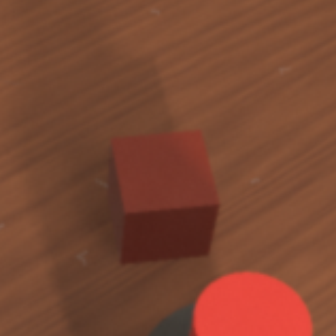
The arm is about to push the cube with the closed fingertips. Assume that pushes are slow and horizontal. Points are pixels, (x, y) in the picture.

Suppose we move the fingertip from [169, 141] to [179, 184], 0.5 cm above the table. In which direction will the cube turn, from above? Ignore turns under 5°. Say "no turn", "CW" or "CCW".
CW

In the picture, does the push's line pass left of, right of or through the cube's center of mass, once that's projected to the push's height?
Right of it

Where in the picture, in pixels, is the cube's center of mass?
[160, 197]

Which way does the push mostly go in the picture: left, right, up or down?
down
